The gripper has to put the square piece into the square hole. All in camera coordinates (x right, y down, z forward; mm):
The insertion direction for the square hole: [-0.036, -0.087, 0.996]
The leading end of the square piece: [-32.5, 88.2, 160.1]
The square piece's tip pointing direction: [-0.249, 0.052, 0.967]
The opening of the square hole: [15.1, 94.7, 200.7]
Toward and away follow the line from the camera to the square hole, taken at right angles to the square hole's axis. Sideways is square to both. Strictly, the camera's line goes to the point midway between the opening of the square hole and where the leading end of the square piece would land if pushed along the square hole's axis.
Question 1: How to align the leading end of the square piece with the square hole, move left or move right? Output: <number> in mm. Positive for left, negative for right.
-49

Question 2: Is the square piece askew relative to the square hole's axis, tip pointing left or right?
Left

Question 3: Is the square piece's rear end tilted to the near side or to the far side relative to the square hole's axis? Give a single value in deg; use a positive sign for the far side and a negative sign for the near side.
-8

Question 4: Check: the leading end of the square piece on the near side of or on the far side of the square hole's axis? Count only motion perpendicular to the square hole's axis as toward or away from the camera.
Near side
